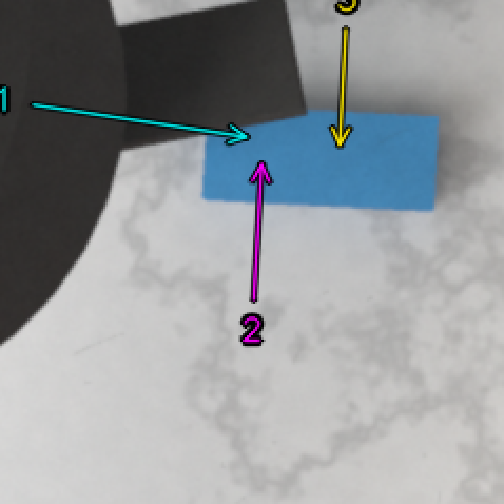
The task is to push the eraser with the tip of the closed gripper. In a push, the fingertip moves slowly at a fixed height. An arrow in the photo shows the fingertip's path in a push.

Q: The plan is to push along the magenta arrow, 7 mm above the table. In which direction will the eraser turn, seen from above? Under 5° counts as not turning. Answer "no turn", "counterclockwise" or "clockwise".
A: clockwise
